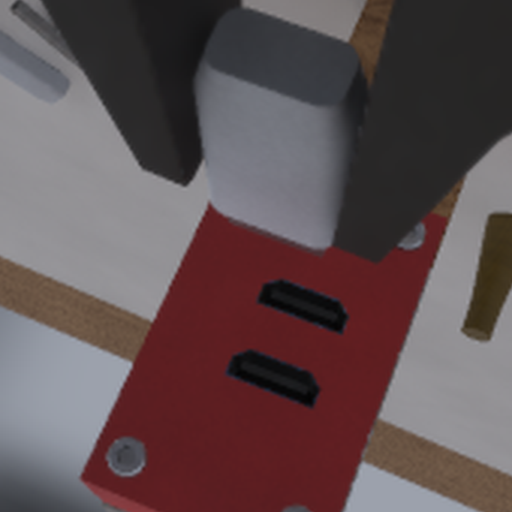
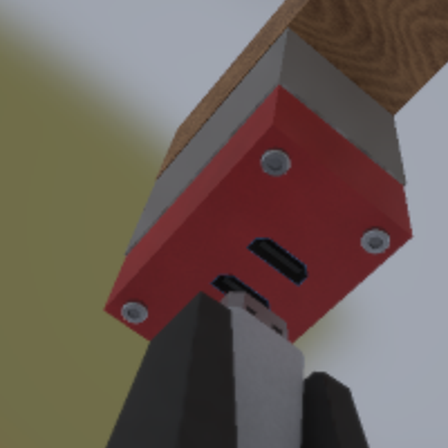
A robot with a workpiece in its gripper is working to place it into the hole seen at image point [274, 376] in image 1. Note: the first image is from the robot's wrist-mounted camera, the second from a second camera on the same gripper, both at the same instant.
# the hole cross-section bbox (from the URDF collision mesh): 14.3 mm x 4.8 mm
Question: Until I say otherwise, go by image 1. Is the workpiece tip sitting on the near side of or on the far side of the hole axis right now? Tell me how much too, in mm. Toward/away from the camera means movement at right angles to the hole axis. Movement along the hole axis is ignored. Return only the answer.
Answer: Far side, 14.7 mm
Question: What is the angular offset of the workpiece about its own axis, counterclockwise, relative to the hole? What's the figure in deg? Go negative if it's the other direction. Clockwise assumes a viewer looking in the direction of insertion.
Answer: 0
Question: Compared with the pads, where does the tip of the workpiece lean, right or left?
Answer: Right
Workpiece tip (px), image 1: (281, 226)
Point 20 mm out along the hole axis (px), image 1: (274, 338)
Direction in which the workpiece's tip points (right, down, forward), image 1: [-0.02, 0.40, 0.92]
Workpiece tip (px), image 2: (258, 313)
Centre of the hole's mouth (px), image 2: (243, 295)
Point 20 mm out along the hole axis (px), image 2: (233, 352)
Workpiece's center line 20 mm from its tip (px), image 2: (248, 386)
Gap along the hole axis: 25.1 mm
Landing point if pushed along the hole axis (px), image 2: (267, 243)
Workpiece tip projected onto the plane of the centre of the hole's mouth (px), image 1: (280, 287)
